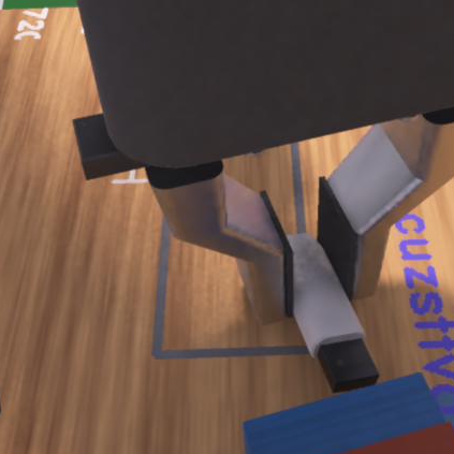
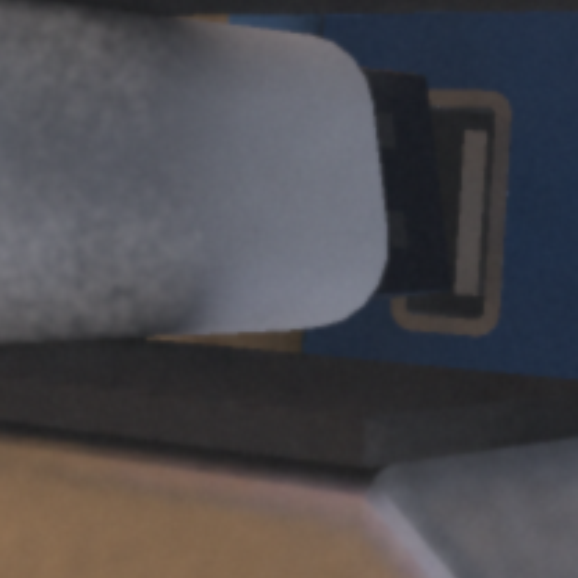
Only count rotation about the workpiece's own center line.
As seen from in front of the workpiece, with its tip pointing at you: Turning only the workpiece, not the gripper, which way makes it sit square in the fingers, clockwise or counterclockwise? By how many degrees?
counterclockwise, 10°
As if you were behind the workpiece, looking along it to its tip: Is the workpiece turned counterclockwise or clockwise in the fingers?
counterclockwise
